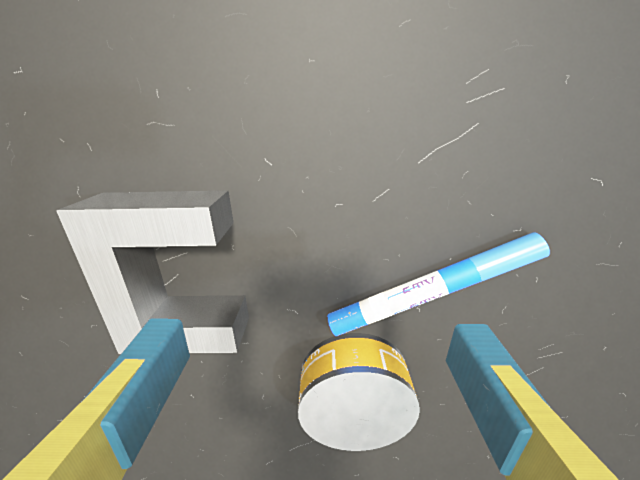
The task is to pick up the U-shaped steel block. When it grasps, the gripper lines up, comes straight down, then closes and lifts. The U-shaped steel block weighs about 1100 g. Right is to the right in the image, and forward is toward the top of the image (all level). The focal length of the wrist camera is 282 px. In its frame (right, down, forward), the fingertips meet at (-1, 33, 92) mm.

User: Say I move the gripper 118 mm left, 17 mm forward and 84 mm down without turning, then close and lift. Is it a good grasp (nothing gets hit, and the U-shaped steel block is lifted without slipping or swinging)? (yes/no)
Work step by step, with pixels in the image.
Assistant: Open fingertips: (41, 207) and (190, 210)
Their height above the table: 10 mm
Way in: a finger hits the U-shaped steel block at (169, 211).
Answer: no

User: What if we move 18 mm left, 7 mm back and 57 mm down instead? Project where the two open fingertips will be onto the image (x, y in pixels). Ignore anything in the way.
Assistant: (203, 267) and (367, 270)

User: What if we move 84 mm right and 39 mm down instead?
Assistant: (411, 275) and (601, 279)

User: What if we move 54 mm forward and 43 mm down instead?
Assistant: (207, 151) and (430, 155)

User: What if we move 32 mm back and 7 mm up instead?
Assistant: (196, 421) and (440, 425)
